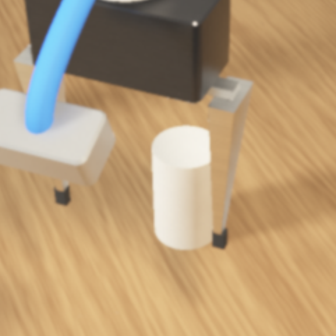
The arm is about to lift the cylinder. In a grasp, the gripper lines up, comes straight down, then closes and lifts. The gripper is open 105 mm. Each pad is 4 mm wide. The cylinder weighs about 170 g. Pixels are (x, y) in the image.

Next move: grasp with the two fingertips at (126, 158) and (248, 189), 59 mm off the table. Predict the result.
It's held firmly, and lifts cleanly.
